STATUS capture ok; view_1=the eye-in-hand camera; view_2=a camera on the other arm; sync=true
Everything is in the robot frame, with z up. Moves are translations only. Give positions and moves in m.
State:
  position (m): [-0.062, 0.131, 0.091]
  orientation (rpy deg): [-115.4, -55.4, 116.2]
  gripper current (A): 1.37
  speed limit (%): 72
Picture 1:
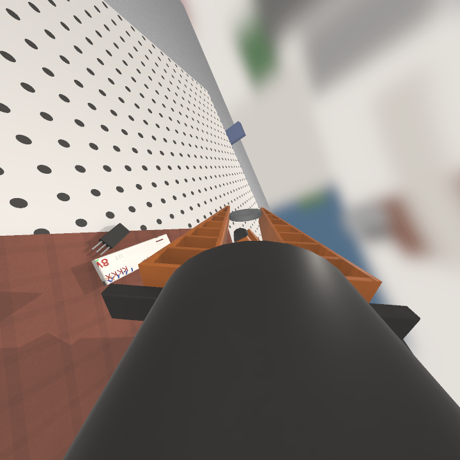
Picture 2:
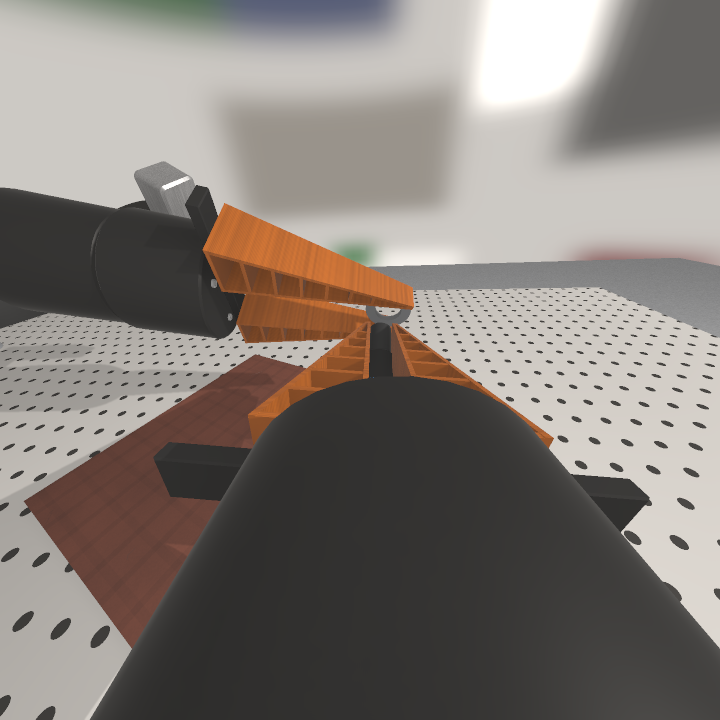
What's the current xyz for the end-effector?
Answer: [-0.062, 0.131, 0.091]
